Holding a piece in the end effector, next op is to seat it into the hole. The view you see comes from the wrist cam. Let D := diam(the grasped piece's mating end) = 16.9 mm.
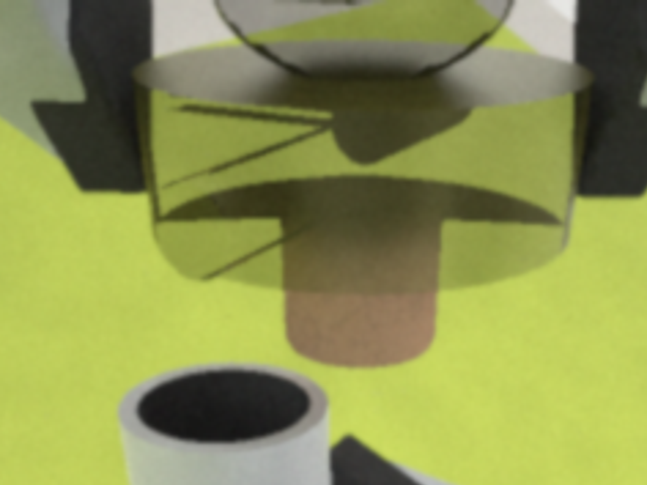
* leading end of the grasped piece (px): (359, 340)
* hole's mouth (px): (224, 403)
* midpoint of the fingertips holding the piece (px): (362, 98)
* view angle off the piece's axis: 69.0 degrees
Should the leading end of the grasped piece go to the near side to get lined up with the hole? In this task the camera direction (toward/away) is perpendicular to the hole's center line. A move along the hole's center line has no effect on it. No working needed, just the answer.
yes
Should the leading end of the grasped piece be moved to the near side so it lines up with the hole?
yes
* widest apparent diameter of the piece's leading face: 141 px
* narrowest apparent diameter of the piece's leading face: 53 px
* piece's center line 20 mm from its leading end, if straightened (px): (362, 140)
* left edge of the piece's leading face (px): (289, 341)
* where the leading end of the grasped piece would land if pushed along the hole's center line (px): (359, 378)
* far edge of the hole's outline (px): (227, 368)
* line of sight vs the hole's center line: 65.6 degrees
